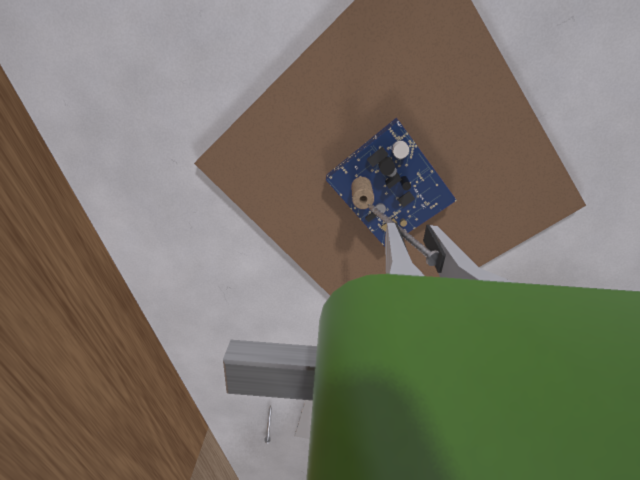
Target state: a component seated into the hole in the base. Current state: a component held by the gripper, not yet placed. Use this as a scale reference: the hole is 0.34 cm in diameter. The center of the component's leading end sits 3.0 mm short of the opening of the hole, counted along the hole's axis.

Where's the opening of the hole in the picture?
[363, 199]
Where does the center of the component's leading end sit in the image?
[367, 204]
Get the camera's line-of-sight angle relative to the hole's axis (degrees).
22 deg
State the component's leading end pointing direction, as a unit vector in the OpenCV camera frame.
[-0.36, -0.47, 0.80]
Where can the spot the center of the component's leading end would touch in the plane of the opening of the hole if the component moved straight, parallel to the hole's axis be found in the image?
[367, 201]
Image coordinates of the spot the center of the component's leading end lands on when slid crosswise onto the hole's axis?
[363, 202]
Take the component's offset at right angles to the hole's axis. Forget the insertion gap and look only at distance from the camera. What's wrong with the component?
Too far from the camera.
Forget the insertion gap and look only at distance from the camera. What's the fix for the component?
Move it toward the camera.
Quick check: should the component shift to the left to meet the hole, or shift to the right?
It should shift to the left.
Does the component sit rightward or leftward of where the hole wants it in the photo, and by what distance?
Rightward, 1.4 mm
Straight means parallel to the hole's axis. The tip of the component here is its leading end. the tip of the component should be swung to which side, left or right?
right
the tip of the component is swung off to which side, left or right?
left
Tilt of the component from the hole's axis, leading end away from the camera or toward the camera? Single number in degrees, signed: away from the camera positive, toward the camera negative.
-7
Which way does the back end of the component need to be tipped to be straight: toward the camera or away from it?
The back end needs to be tipped toward the camera.
